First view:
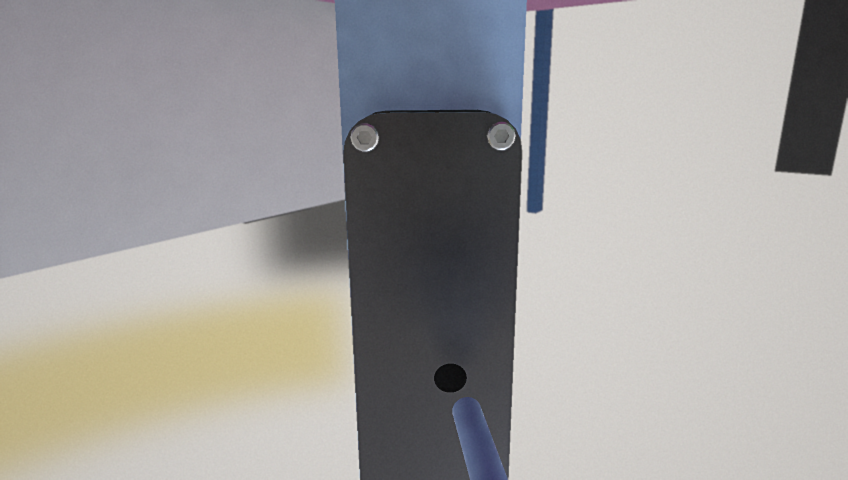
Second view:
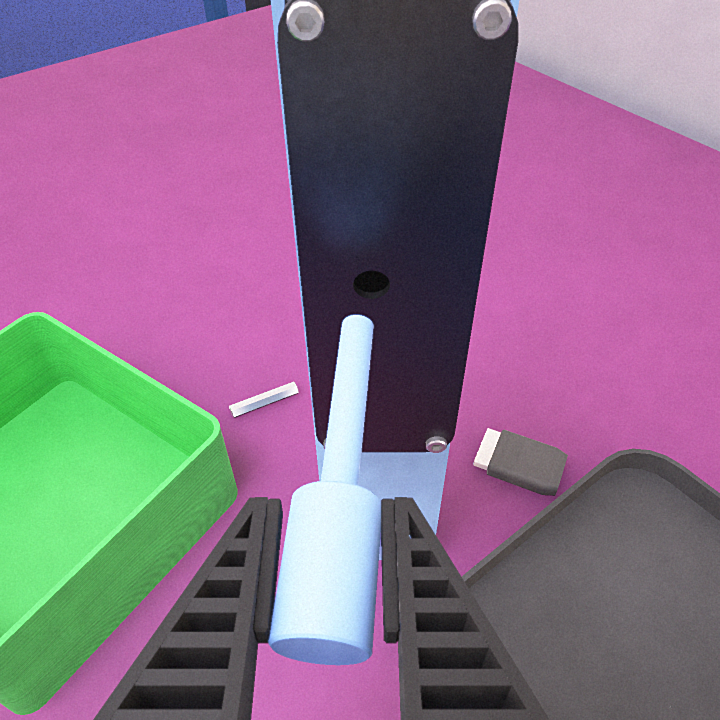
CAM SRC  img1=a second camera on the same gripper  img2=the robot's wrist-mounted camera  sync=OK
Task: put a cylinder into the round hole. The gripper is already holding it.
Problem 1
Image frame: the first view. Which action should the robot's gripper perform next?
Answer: Tilt the cylinder's rear end 5° left and 4° farther from the camera, pivoting on its leading end. Shift the cylinder 3.2 mm left and 0.7 mm closer to the camera. Then guide it straight in.
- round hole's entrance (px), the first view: (450, 378)
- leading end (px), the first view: (466, 410)
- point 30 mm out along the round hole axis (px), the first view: (457, 450)
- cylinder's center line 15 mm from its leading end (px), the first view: (477, 445)
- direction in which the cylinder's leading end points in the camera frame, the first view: [-0.09, -0.20, 0.98]
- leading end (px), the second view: (357, 325)
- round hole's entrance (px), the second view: (371, 284)
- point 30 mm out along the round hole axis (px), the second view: (372, 376)
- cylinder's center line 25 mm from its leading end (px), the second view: (347, 416)
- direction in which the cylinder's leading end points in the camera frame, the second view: [0.09, -0.78, 0.62]
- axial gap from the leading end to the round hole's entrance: 14.6 mm
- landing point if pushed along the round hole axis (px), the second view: (358, 283)
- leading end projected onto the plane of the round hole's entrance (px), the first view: (462, 379)

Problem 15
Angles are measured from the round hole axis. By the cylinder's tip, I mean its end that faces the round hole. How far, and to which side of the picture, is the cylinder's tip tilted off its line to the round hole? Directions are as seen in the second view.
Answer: 5° to the right

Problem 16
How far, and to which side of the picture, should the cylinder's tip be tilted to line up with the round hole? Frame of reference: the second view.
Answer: 5° to the left
